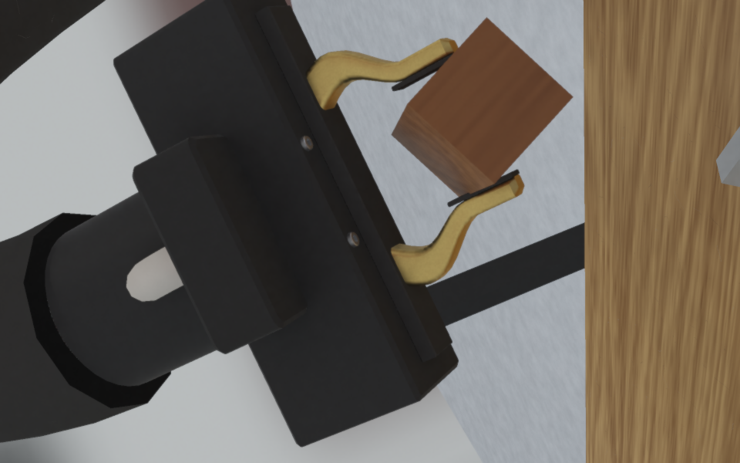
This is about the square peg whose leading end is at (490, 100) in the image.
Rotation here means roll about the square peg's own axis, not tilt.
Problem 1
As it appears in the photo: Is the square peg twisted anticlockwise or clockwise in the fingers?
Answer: Anticlockwise

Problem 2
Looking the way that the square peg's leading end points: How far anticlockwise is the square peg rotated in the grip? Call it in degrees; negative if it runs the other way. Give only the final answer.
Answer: -21.8
